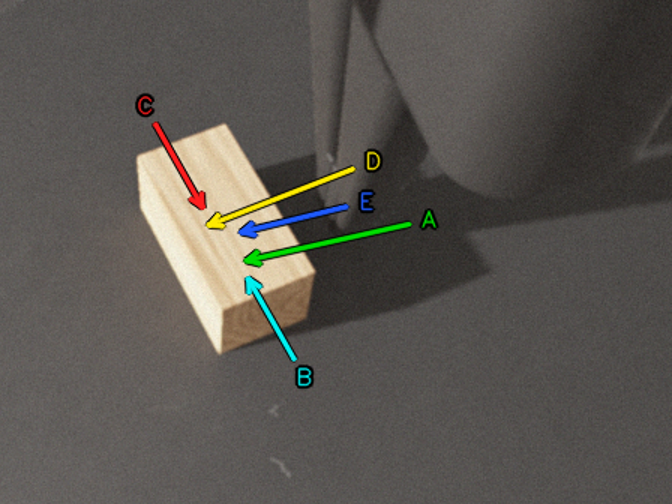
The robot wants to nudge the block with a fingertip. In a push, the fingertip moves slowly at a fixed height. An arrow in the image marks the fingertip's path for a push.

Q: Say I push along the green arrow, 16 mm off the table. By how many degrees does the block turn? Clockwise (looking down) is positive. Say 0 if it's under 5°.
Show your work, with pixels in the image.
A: The push goes from (409, 224) to (246, 260).
In the image, it goes mostly left.
The center of mass is at (222, 238). Projected to the push's height, it's at (222, 231).
The push's line passes below the center of mass.
Pushing left, below the center of mass, turns it clockwise.
Answer: 24
